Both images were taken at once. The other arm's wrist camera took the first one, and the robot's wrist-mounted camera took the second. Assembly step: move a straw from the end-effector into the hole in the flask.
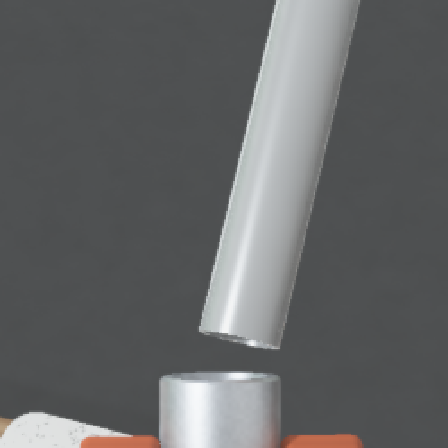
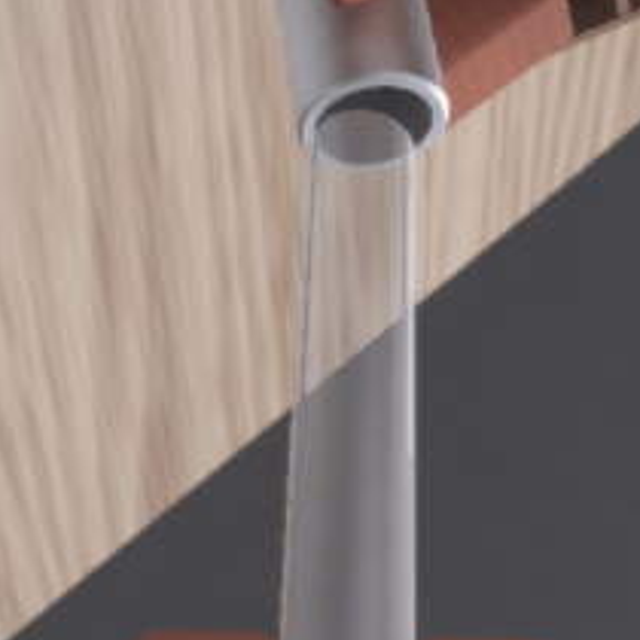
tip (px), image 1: (239, 339)
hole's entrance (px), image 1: (220, 375)
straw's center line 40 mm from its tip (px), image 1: (308, 40)
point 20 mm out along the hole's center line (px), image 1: (219, 218)
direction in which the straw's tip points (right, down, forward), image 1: [-0.23, 0.97, -0.02]
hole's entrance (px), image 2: (373, 126)
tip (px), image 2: (360, 152)
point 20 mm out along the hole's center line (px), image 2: (405, 291)
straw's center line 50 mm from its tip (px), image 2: (348, 561)
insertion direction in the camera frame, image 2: [-0.14, -0.90, 0.41]
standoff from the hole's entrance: 4.5 mm
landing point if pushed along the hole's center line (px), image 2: (353, 115)
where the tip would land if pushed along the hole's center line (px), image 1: (239, 374)
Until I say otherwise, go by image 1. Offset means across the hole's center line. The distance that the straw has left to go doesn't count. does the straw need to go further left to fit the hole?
yes
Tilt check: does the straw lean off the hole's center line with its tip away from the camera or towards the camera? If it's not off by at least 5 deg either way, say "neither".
towards
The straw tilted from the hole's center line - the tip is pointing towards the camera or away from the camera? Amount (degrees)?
towards, 7 deg
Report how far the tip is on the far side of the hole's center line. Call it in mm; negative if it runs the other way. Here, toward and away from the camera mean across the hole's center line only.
1.6
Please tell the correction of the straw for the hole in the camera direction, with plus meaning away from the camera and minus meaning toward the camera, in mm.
-1.6 mm
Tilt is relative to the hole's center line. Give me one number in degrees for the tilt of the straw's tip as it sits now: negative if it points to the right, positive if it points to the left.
+13°
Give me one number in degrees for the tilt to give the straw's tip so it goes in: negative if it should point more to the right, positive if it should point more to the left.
-13°
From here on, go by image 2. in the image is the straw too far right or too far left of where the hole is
too far left
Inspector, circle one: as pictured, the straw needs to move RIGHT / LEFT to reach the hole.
Right
